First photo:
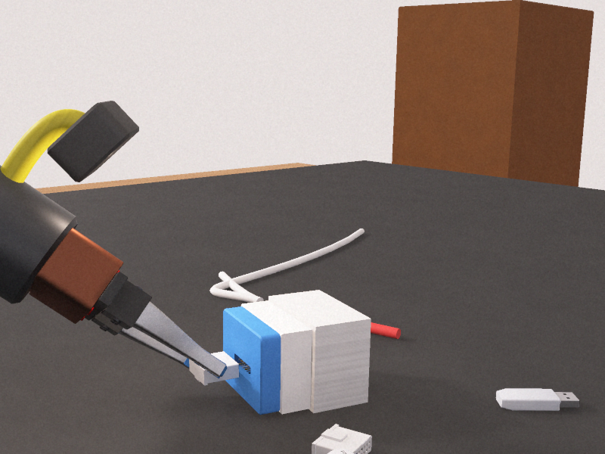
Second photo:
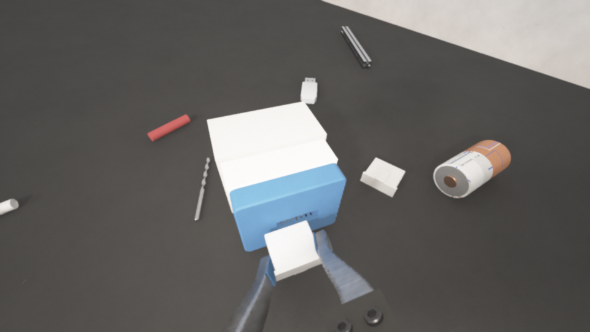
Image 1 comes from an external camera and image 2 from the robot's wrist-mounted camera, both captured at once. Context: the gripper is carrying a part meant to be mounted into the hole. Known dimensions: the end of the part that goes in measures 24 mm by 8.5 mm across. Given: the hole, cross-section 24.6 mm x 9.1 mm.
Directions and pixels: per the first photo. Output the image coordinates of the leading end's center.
(231, 364)

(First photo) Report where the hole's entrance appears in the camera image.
(242, 367)

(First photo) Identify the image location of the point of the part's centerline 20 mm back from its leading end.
(199, 369)

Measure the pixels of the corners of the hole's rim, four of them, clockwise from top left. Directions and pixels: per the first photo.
(234, 352), (250, 367), (250, 382), (234, 367)

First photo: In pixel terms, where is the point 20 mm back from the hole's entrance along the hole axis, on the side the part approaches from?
(209, 372)

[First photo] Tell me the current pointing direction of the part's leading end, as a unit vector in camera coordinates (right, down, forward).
[0.89, -0.08, 0.44]

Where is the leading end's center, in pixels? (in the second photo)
(286, 230)

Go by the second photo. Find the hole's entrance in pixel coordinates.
(297, 220)

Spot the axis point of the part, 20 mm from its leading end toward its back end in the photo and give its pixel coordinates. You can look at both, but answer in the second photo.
(299, 265)

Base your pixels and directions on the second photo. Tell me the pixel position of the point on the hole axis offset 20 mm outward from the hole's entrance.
(311, 253)

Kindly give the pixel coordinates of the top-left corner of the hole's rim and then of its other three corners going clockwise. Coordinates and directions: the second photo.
(276, 222), (318, 209), (317, 218), (277, 231)

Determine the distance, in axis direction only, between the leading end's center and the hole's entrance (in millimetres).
3.5 mm

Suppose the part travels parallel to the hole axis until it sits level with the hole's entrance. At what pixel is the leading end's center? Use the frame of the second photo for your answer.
(284, 225)

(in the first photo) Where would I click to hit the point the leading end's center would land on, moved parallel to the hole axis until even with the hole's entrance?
(237, 363)

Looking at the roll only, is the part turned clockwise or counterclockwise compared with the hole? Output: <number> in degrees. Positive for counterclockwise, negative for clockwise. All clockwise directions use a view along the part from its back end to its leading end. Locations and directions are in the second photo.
+1

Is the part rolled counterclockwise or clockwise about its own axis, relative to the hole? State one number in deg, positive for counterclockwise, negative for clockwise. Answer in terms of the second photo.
+1

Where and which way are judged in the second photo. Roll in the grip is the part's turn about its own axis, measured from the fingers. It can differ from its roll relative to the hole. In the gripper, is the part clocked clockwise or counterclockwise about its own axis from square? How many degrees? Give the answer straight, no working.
clockwise, 22 degrees

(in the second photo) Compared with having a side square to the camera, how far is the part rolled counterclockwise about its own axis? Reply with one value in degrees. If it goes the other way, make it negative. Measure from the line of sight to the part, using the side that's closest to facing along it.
-8

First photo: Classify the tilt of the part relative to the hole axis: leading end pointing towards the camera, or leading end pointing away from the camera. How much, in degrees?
0 degrees
